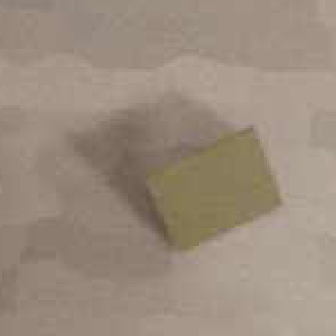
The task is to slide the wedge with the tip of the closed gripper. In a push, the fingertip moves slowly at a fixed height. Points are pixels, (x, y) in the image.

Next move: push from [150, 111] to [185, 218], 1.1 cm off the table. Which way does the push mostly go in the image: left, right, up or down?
down

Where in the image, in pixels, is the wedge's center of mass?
[211, 183]

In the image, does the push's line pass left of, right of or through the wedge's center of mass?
Left of it

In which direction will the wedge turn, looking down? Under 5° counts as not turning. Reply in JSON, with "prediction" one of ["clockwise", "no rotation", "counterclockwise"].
{"prediction": "counterclockwise"}
